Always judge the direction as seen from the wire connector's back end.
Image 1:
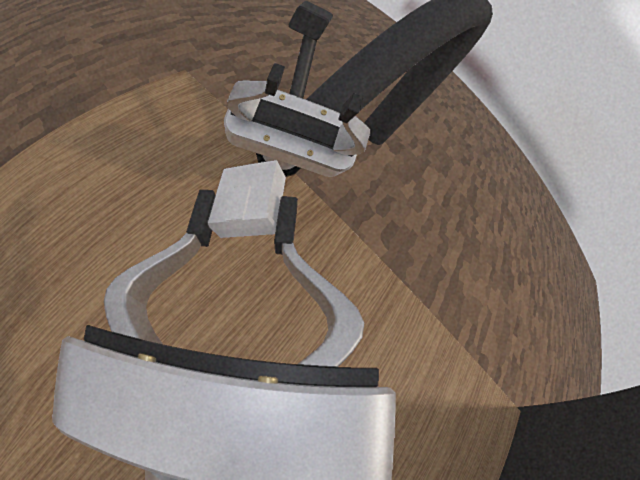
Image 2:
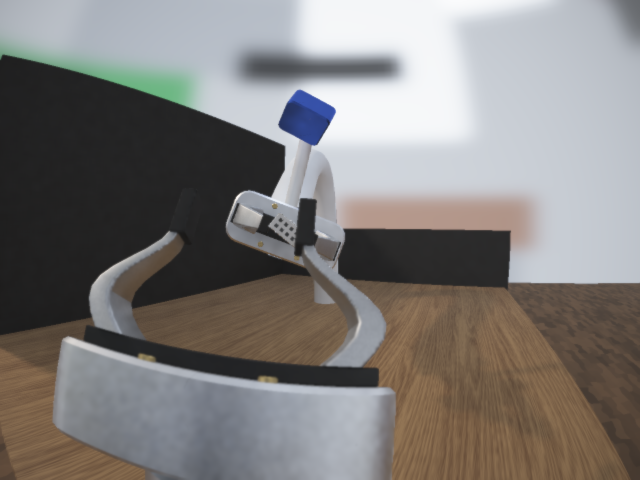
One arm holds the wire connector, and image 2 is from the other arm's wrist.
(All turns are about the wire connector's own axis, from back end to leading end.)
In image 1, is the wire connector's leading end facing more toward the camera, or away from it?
away

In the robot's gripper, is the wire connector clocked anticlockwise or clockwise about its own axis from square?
anticlockwise
